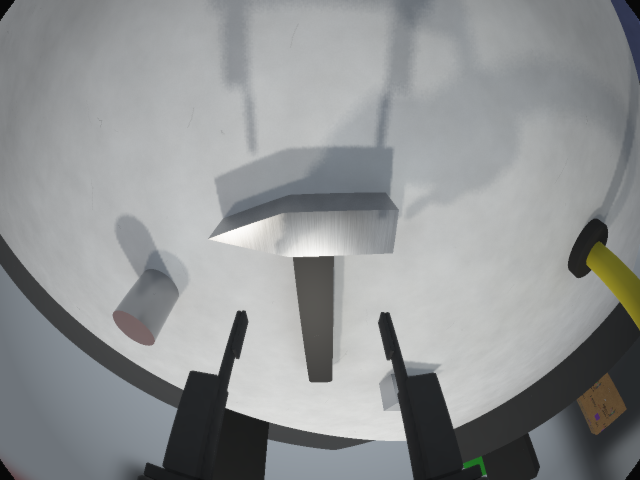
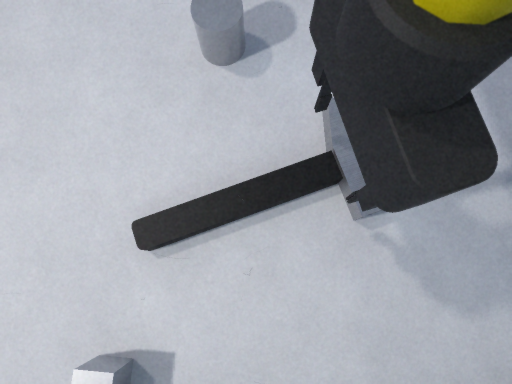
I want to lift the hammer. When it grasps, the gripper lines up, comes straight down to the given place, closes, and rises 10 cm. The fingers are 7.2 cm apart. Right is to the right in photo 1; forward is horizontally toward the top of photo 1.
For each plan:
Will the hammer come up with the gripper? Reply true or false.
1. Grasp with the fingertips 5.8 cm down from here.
true
